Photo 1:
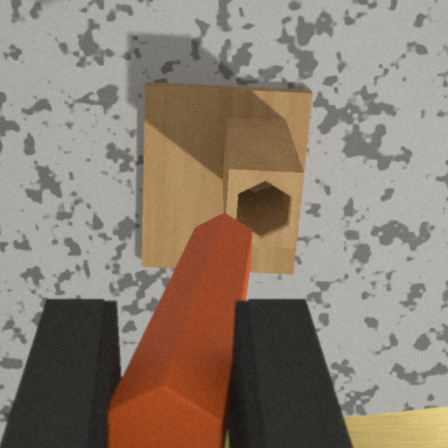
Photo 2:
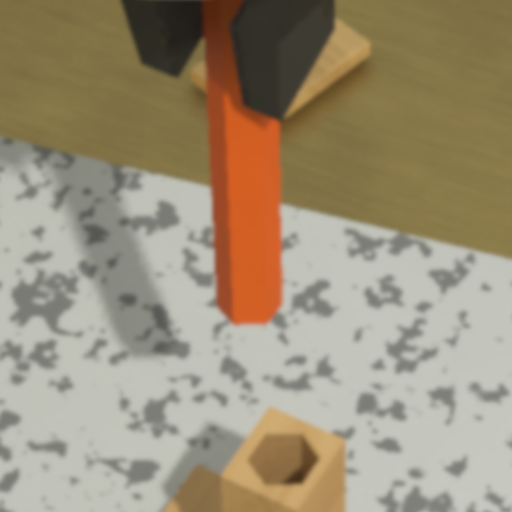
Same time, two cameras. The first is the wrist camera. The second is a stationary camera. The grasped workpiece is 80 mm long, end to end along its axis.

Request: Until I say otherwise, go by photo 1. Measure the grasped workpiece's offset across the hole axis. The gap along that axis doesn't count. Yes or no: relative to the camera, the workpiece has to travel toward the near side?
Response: No
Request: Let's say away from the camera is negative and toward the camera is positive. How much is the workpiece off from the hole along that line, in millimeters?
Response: +8 mm
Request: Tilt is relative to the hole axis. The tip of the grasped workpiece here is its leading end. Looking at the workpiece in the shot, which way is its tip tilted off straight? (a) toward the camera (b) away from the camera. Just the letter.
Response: b
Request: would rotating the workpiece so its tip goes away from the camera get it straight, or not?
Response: no
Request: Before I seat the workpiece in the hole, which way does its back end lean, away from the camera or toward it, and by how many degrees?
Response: Toward the camera, by 10 degrees.
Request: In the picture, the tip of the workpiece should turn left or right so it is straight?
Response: left
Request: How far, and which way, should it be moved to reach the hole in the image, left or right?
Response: 9 mm right
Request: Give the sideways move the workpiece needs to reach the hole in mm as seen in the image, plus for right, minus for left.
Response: +9 mm
